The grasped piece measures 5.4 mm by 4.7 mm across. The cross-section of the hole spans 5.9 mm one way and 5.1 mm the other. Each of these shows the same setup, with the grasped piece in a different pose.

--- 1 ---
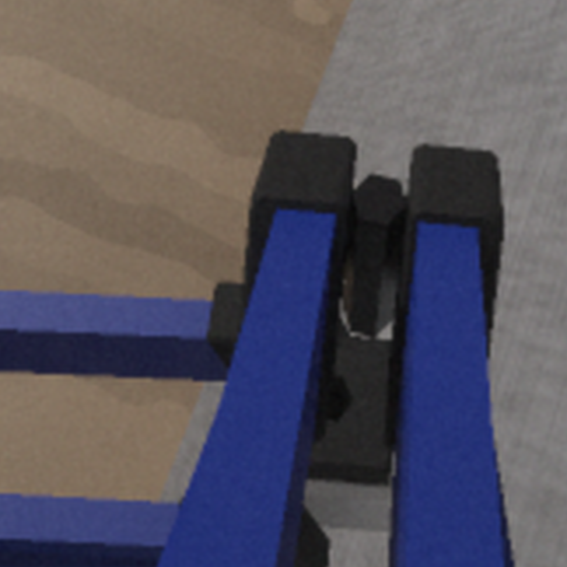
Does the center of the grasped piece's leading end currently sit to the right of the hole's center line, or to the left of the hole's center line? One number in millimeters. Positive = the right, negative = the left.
4
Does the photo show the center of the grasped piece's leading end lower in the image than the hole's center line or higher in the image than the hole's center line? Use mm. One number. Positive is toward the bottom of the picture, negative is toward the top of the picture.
-1
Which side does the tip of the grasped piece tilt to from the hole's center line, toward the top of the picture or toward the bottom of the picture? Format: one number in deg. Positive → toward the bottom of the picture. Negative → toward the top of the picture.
0
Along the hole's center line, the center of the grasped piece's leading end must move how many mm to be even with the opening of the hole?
Hard to tell when looking along the axis: about 22 to 42 mm. A look from the side would settle it.

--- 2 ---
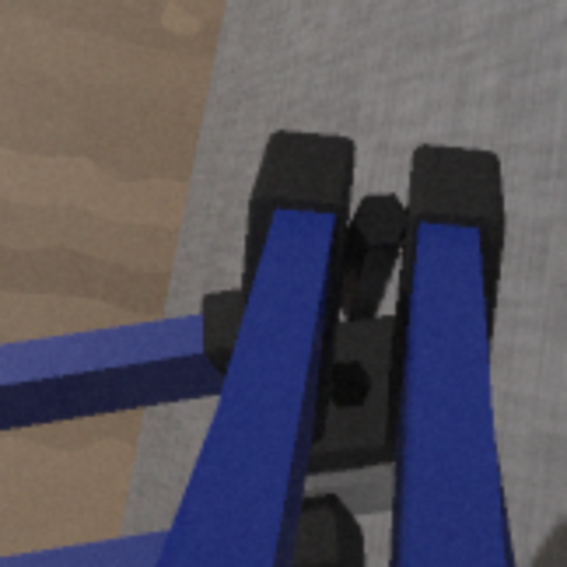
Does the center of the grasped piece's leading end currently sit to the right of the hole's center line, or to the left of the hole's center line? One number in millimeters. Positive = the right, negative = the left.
0
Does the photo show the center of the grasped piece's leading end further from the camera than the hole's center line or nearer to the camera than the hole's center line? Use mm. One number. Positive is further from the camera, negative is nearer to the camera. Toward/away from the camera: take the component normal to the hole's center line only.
2
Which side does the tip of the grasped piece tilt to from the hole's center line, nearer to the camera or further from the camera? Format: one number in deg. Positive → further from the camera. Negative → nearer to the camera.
6
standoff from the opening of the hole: 25 mm

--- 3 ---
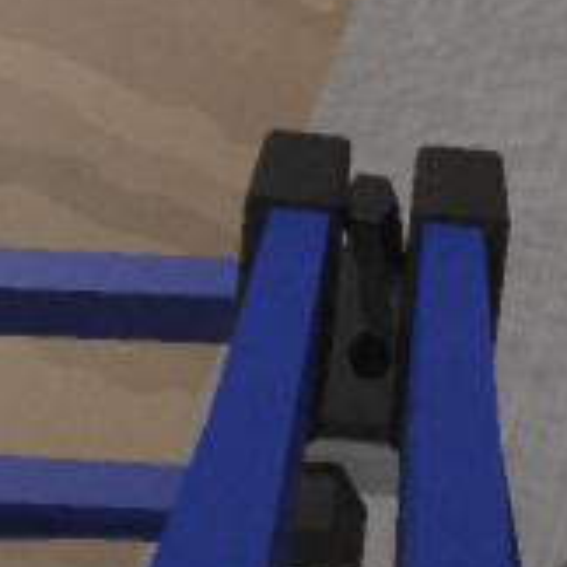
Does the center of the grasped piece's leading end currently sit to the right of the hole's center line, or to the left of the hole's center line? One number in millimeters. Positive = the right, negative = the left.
1
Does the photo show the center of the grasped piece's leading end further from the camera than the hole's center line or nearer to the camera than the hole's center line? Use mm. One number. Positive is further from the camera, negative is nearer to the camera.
-1
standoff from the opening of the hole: 19 mm

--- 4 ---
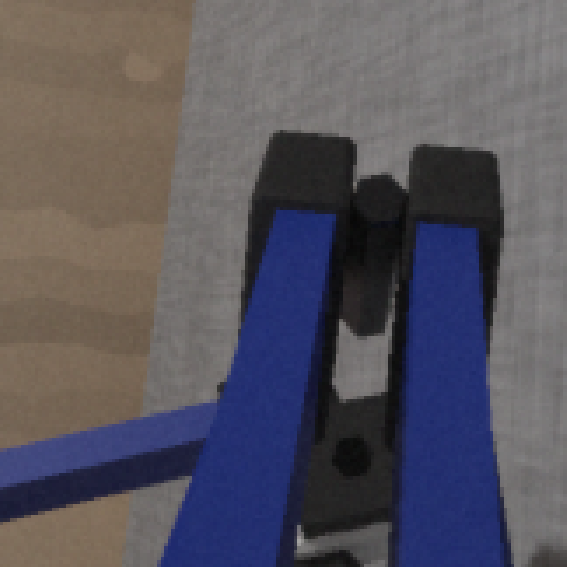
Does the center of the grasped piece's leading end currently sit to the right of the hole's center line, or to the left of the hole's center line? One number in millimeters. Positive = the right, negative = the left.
0
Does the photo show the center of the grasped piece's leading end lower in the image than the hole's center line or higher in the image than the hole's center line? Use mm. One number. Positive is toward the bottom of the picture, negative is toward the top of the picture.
0
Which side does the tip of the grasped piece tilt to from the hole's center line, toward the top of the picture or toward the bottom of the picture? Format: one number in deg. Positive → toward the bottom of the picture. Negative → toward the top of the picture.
0
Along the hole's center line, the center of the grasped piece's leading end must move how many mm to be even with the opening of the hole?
Hard to tell when looking along the axis: about 51 to 74 mm. A look from the side would settle it.

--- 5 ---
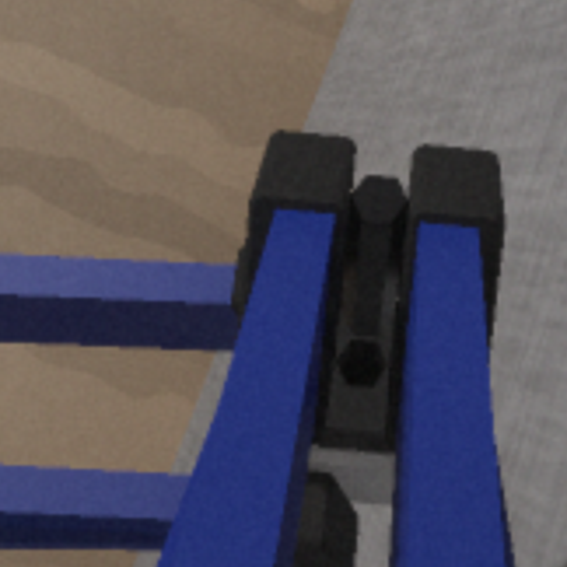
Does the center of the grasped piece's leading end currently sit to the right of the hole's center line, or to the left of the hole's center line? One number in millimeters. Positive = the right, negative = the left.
0
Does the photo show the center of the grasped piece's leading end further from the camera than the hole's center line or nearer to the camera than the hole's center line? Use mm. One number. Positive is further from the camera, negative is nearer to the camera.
0
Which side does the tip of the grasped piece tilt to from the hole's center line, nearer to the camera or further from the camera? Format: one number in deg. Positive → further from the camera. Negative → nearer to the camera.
0
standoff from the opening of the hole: 17 mm

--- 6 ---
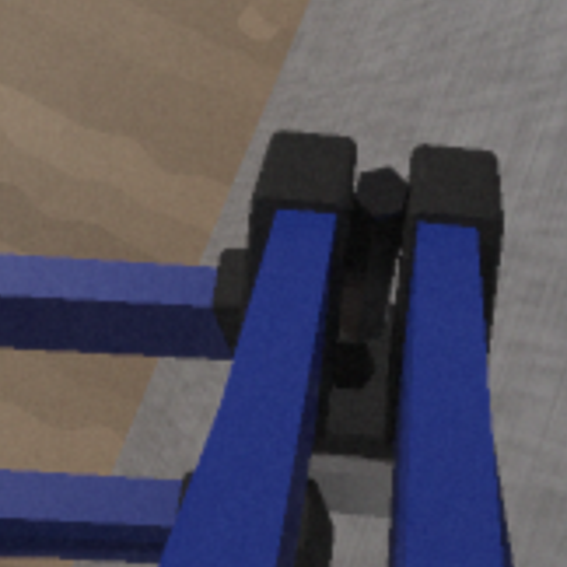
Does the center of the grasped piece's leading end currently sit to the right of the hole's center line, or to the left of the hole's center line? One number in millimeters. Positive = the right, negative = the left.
0
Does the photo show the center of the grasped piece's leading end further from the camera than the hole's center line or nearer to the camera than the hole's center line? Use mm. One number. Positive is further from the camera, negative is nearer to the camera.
0
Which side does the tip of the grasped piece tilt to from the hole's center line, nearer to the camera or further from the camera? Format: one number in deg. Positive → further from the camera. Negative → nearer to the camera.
-1
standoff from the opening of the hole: 15 mm

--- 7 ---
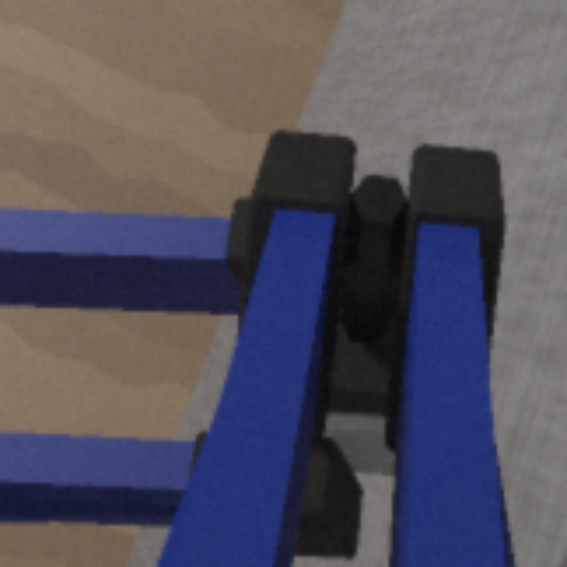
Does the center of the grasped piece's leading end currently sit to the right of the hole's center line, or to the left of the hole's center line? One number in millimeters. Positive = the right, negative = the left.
0
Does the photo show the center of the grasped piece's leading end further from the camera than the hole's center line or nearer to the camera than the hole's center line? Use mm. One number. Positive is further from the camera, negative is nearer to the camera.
0
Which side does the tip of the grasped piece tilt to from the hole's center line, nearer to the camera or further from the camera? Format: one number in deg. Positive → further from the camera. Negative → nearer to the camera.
0
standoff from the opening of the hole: 1 mm

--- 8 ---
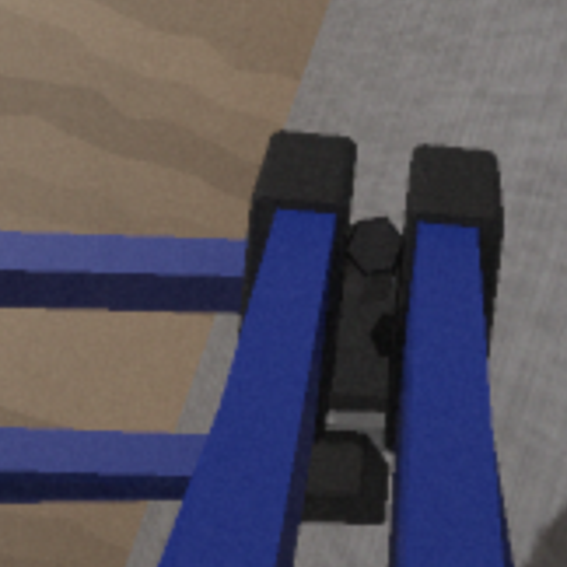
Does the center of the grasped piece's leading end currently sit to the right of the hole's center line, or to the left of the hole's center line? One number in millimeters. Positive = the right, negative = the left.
-4
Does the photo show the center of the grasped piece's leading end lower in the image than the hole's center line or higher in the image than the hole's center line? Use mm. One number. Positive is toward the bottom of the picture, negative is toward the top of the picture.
2
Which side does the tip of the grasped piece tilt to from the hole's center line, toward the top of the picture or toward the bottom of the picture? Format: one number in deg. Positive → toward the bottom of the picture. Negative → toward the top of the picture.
-10
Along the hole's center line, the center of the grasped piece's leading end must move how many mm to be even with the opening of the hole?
Hard to tell when looking along the axis: about 23 to 43 mm. A look from the side would settle it.
